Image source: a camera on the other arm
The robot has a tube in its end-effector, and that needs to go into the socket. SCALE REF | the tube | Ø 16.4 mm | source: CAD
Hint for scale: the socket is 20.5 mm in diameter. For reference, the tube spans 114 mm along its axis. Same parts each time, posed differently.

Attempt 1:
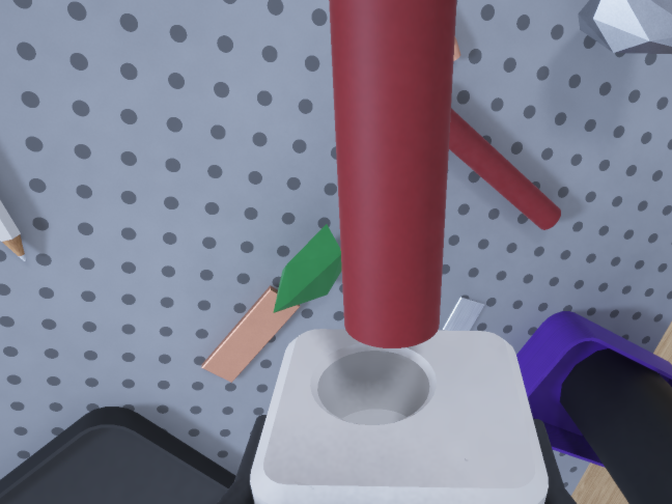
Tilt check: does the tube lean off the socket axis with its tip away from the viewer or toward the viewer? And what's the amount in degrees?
3.9° toward
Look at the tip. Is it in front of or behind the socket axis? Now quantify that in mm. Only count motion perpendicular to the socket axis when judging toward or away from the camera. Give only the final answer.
1.6 mm behind
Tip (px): (391, 322)
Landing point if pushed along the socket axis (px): (391, 374)

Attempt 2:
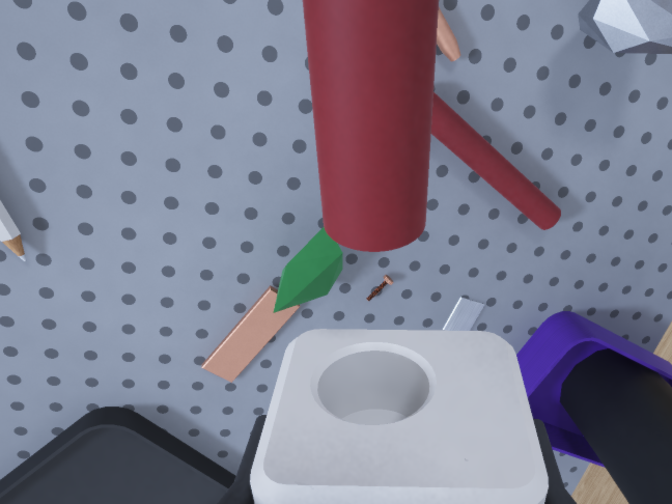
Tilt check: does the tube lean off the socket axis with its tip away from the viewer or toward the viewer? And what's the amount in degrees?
9.6° away
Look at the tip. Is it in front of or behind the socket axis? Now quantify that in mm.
5.2 mm behind
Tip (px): (374, 220)
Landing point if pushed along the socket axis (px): (377, 361)

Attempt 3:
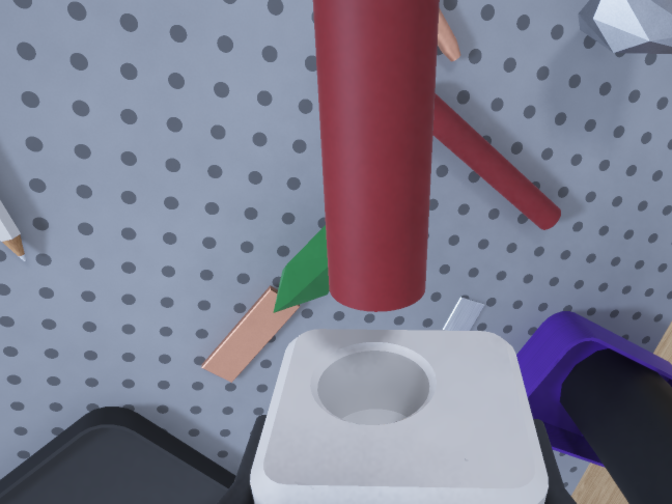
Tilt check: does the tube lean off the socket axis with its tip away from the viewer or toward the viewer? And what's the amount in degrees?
2.3° toward
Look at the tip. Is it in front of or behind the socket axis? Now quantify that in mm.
4.1 mm behind
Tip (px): (377, 286)
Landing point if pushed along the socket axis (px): (378, 365)

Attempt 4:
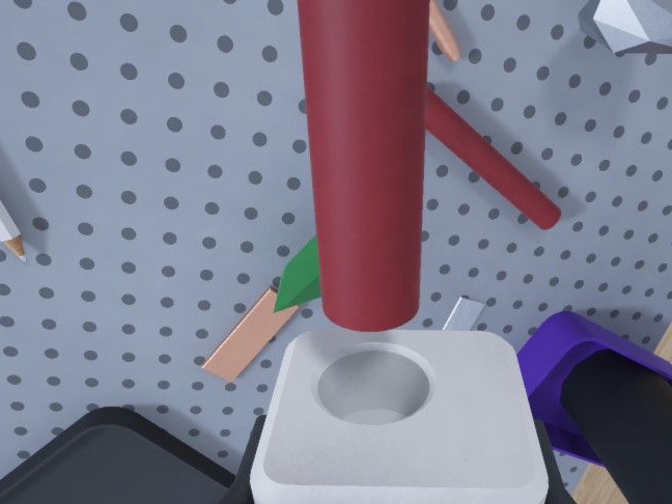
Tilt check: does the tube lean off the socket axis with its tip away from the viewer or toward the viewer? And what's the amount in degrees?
0.1° toward
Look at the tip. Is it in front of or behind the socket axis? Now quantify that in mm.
1.8 mm behind
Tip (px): (371, 303)
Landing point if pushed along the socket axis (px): (372, 373)

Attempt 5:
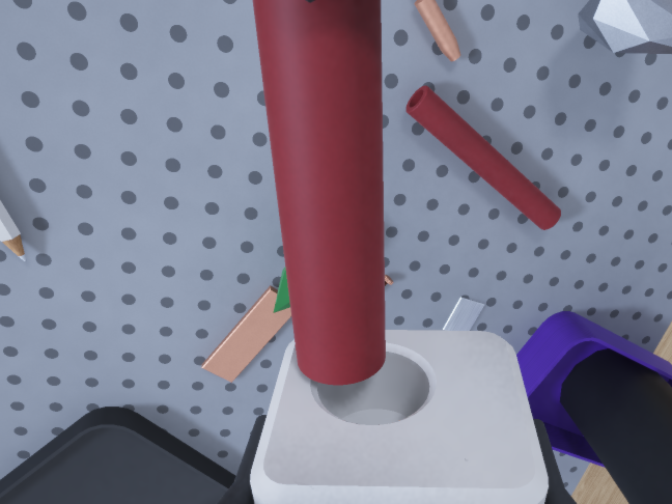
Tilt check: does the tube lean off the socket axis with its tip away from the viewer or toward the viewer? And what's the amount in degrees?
1.0° toward
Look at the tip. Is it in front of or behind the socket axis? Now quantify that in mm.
4.6 mm behind
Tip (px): (341, 356)
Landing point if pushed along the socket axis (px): (342, 365)

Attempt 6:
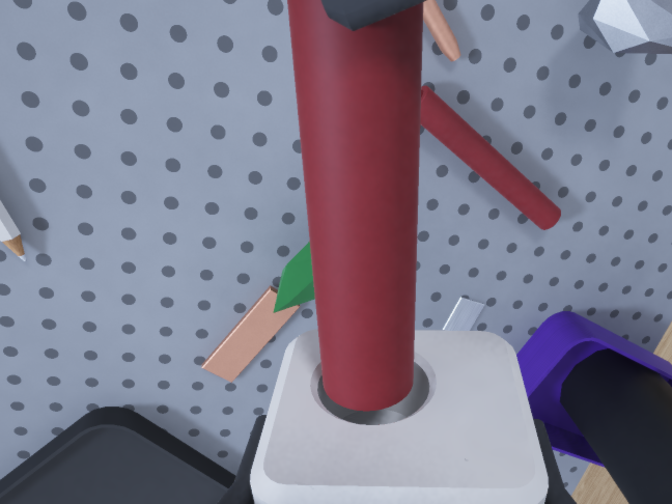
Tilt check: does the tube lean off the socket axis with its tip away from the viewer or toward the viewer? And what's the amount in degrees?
0.1° toward
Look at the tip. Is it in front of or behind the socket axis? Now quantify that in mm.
0.1 mm in front
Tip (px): (368, 379)
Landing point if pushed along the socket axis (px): (368, 380)

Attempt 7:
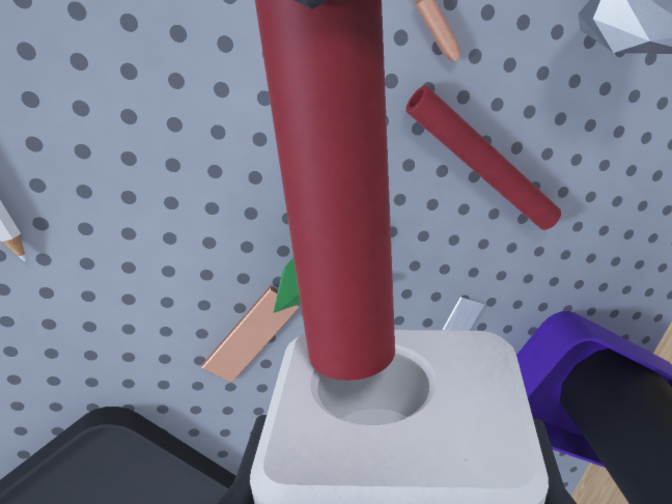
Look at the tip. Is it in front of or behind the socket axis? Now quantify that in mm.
6.4 mm behind
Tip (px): (352, 351)
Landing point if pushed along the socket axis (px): (352, 358)

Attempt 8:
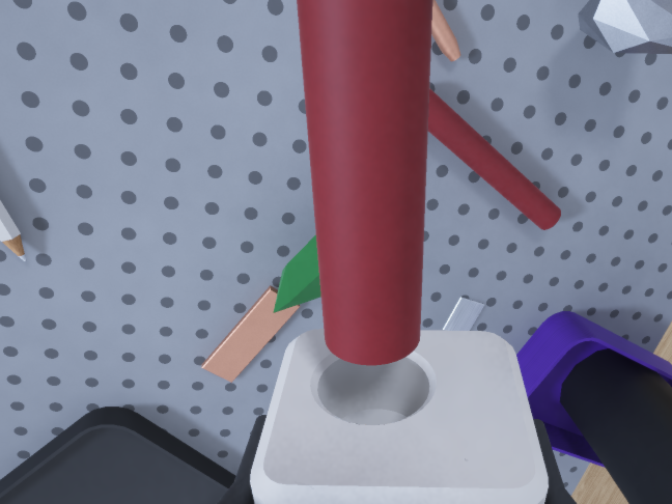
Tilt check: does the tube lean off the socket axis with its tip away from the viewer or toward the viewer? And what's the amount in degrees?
0.0°
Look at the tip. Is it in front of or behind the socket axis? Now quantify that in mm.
0.0 mm
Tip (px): (372, 335)
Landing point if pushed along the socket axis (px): (373, 379)
